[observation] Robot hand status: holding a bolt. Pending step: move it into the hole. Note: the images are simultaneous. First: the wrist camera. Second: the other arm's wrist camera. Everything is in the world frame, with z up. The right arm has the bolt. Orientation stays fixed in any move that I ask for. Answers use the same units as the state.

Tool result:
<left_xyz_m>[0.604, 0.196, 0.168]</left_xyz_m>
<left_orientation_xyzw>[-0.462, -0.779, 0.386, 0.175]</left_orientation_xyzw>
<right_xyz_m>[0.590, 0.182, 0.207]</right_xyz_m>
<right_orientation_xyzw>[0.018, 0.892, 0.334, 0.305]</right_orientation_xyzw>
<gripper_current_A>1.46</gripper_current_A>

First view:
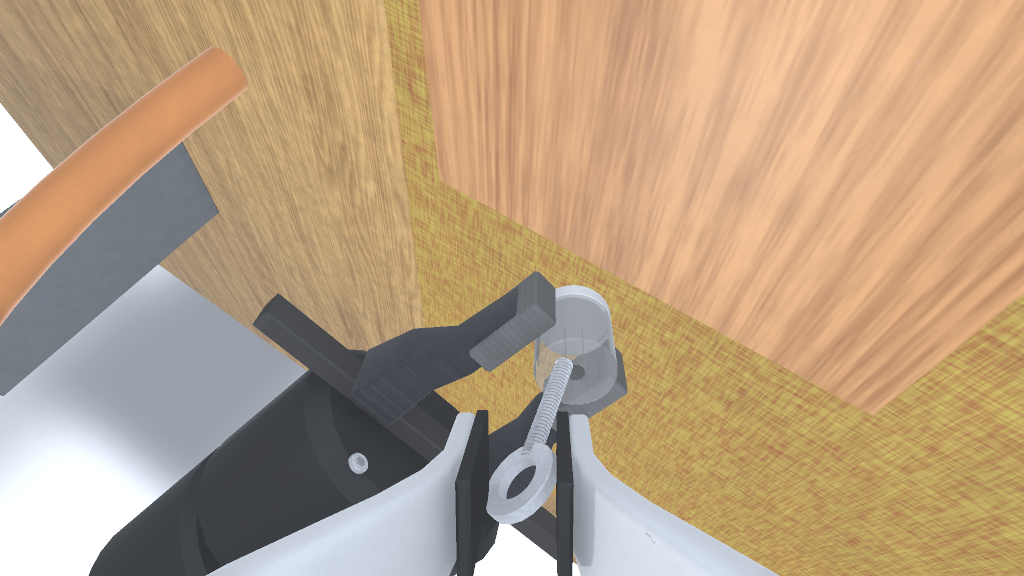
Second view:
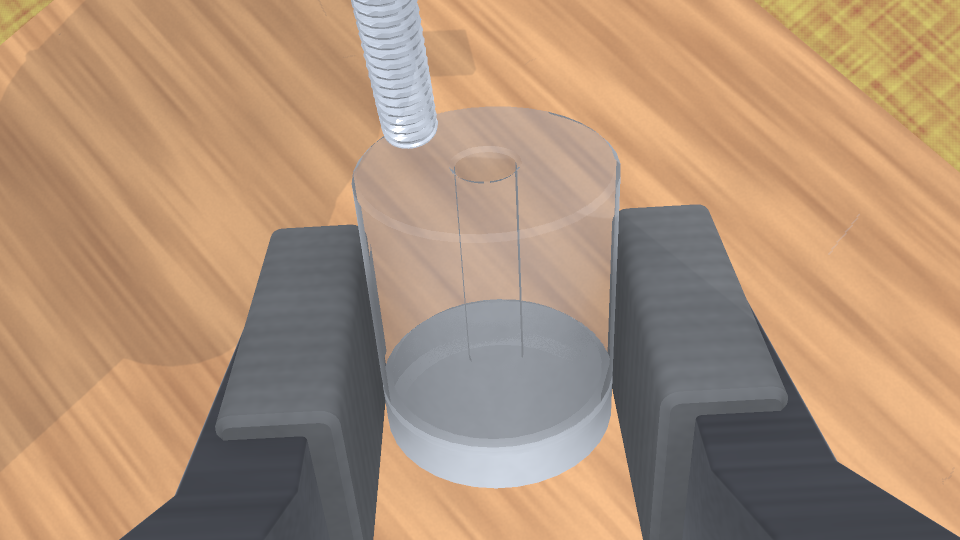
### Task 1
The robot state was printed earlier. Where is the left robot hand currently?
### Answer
[0.604, 0.196, 0.168]
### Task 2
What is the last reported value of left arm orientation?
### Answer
[-0.462, -0.779, 0.386, 0.175]
